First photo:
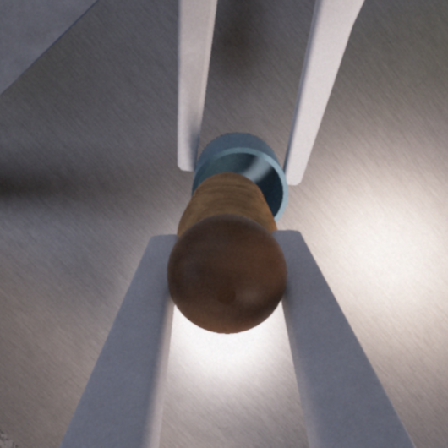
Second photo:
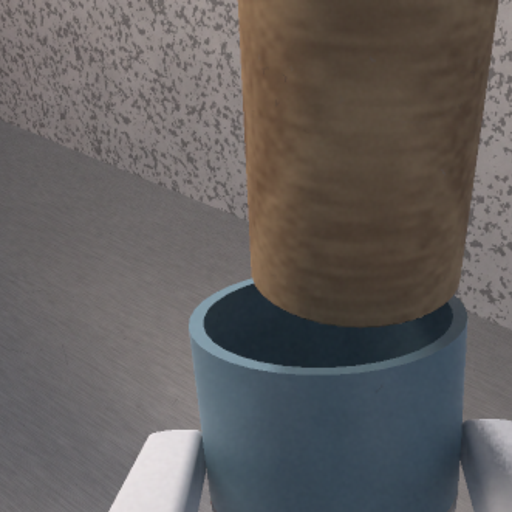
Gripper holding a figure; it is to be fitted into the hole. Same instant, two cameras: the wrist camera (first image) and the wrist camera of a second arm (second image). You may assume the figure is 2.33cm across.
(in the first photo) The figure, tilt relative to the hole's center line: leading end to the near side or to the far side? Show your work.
Leading end at [227, 209]
50 mm back along its center line: [226, 257]
If it were straight, that would be at [231, 301]
The difference has a component of 41.8 px to the near side
At about 4.35 px/mm, that's 41.8 / 4.35 = 9.6 mm
Its rear end leans asin(9.6 / 50) = 11° that way, so its leading end points to the far side
Answer: far side
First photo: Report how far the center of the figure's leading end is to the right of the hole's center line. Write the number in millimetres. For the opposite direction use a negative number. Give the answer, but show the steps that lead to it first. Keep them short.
Leading end at [227, 209], hole at [239, 195]
Gap along the axis ≈ 3.1 mm
Pushed straight in, it lands at [227, 206]
Its miss has a component of 13.1 px left
Scale that way ≈ 3.19 px/mm
Offset = 13.1 / 3.19 = 4.1 mm
Answer: -4.1
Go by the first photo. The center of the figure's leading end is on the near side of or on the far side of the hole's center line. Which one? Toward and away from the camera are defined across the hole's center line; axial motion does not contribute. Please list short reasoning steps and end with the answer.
The first photo: leading end at [227, 209], hole at [239, 195]
The second photo: leading end at [355, 271], hole at [328, 313]
Let g be the gap along the axis, d the offset away from the first photo's camera, and s the offset to the right in the first photo
s ≈ -4.1 mm
In the first photo it looks 4.1 mm out along the axis: 0.34 g + 0.94 d + 0.04 s = 4.1
In the second photo it looks 4.5 mm out along the axis: 0.93 g + 0.37 d - 0.08 s = 4.5
Solving: g = 3.1 mm, d = 3.4 mm
Answer: far side
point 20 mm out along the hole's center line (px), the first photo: [242, 220]
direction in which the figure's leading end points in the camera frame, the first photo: [0.03, -0.19, 0.98]
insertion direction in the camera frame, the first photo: [0.01, -0.38, 0.93]
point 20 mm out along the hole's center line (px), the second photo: [321, 121]
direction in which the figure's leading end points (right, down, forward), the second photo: [-0.03, 0.77, 0.63]
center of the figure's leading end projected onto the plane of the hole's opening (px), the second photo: [356, 297]
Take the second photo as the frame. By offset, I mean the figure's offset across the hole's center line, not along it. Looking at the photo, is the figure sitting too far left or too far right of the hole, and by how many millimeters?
Too far right, 3.2 mm
